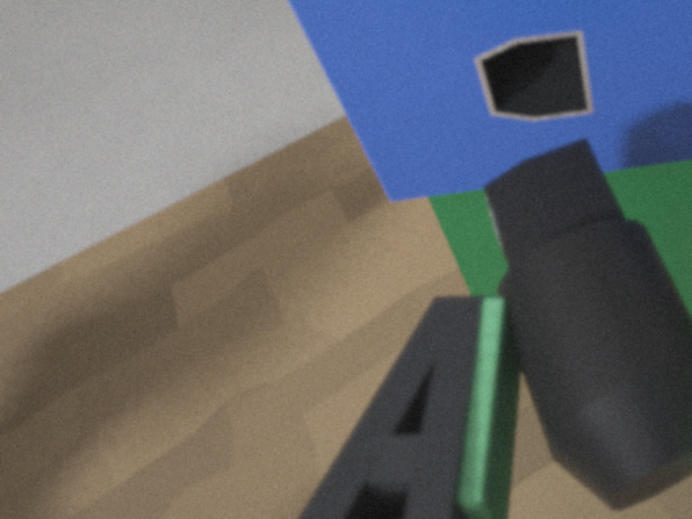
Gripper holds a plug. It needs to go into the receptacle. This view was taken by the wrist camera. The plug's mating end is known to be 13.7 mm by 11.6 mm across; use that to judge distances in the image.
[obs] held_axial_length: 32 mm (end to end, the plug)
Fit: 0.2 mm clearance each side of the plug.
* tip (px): (538, 188)
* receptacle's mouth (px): (535, 80)
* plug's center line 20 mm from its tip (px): (609, 355)
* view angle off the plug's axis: 60°
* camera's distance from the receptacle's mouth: 9.7 cm
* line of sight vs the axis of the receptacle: 47°
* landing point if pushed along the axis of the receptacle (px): (532, 76)

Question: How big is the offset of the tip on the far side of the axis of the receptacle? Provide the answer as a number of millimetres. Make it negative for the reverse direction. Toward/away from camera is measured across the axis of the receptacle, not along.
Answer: -1

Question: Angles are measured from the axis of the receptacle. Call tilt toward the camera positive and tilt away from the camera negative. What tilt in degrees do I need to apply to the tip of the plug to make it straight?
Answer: -3°

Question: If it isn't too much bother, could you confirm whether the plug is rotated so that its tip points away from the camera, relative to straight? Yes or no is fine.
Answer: No

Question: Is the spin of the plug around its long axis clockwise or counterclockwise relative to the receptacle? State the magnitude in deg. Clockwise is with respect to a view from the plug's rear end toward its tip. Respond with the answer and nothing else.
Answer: 3° clockwise

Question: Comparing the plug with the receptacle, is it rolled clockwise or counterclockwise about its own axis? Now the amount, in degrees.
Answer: 3° clockwise

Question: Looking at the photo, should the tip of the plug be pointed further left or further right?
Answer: It should be pointed further right.
